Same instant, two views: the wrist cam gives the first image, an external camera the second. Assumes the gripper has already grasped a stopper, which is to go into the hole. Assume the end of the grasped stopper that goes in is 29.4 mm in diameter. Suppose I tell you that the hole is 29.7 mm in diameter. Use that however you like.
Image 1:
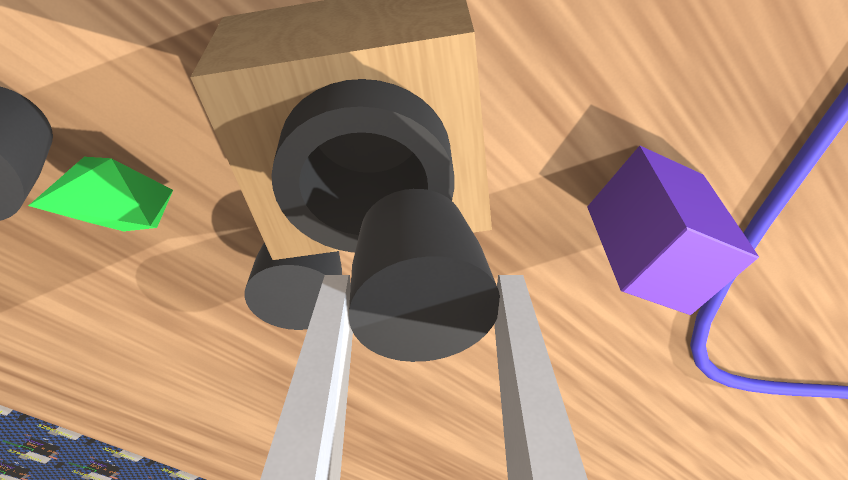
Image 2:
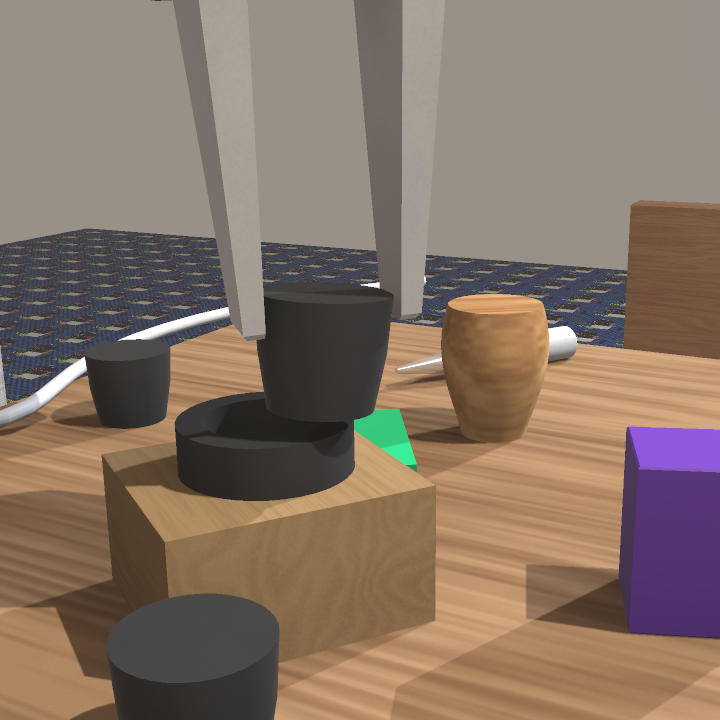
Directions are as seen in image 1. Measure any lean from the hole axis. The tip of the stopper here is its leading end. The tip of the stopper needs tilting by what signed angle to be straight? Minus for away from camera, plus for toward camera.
+2°
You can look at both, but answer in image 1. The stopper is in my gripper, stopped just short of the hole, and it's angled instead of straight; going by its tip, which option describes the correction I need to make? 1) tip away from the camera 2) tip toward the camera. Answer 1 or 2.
2
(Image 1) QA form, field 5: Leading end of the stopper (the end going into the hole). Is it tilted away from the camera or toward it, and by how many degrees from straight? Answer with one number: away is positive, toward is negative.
2°
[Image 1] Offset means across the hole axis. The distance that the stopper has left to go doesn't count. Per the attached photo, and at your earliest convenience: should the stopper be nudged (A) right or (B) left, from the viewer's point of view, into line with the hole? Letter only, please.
B
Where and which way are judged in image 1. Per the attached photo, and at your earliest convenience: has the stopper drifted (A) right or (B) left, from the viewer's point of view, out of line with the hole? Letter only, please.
A
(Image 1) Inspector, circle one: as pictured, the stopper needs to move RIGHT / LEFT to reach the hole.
Left
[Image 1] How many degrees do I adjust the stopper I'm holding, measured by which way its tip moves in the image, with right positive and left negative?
4°
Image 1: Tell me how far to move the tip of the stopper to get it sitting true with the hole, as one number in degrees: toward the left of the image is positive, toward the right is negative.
-4°
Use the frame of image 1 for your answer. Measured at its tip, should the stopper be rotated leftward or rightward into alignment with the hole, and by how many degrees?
Rightward, 4°
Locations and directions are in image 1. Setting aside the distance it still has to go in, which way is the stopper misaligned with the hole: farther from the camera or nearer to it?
Farther
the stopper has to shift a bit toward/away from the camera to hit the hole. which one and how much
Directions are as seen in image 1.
toward, 9.6 mm
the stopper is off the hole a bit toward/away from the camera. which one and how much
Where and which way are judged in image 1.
away, 9.6 mm
